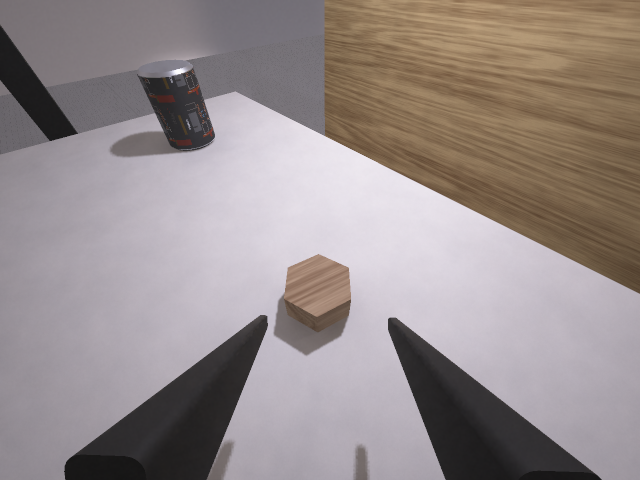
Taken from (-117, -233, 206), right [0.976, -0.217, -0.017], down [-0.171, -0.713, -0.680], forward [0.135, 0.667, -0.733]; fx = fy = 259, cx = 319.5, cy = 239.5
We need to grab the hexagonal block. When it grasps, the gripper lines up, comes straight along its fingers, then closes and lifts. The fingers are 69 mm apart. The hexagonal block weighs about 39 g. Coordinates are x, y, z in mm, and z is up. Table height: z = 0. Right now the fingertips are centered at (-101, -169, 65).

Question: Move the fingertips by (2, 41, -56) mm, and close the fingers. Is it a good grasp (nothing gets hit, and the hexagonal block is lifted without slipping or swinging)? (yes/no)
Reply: yes

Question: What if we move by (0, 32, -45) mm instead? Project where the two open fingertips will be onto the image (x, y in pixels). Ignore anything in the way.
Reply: (273, 309) and (361, 311)

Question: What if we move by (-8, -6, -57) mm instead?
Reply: (270, 367) and (366, 369)

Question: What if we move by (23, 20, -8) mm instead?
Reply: (301, 291) and (406, 293)

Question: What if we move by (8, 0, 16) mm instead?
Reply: (278, 304) and (408, 306)

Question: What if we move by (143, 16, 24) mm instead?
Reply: (488, 231) and (602, 232)

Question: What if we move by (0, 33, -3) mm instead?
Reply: (264, 278) and (367, 279)

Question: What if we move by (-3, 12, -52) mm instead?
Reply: (273, 337) and (365, 339)

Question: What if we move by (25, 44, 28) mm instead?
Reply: (295, 227) and (406, 228)
